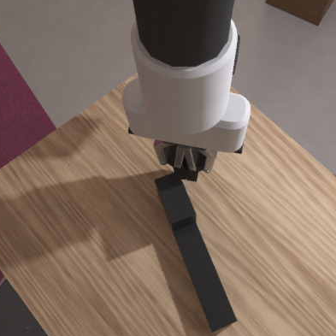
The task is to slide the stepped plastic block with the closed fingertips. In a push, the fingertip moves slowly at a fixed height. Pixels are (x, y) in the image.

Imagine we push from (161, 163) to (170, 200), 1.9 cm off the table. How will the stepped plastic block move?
It slides along with almost no turn.
